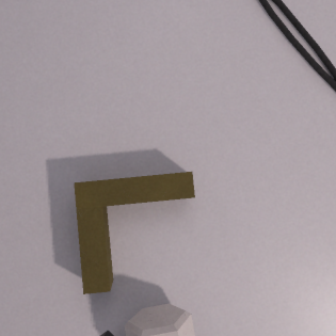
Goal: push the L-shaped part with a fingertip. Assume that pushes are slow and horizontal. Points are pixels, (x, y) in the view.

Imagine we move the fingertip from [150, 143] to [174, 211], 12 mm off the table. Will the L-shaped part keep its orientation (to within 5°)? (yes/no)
no
